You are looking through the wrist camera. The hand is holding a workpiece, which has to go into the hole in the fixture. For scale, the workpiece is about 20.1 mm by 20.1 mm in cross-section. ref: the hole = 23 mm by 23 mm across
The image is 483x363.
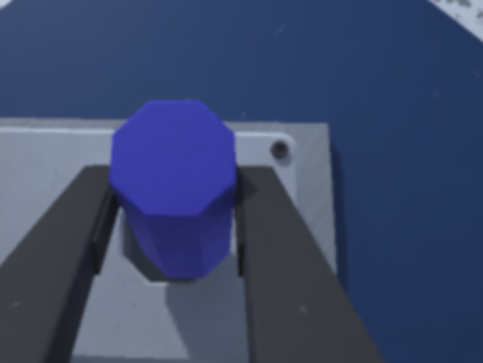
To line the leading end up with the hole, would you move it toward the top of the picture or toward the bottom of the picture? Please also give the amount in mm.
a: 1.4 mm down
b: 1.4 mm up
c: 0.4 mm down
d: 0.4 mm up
b
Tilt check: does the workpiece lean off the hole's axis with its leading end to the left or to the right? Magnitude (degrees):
3° right
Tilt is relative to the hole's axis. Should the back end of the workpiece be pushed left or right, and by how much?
Right, 3°
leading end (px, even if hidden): (186,236)
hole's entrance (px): (169,235)
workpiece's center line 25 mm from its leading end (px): (181,205)
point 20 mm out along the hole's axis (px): (167,215)
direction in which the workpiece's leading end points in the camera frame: [0.00, 0.43, 0.90]
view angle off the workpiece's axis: 15°
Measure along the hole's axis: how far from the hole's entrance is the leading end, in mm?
Hard to tell when looking along the axis: about 3 to 20 mm. A look from the side would help.
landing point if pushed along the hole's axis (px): (186,241)
